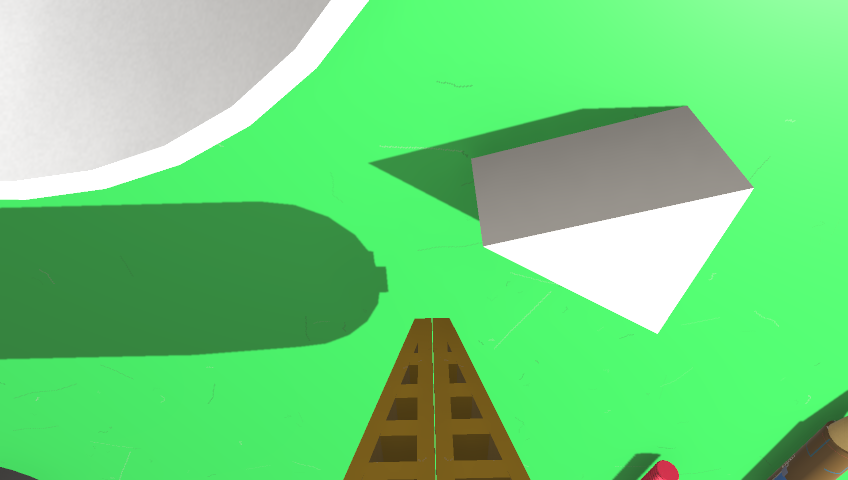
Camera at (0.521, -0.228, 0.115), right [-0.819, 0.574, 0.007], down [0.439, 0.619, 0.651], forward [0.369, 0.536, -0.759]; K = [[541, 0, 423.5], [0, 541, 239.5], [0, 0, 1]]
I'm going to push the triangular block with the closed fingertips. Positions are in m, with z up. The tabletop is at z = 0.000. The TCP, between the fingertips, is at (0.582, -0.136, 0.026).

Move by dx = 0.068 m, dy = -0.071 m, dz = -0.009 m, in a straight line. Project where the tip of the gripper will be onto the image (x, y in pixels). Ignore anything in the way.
(42, 263)

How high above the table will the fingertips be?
0.018 m

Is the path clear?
Yes
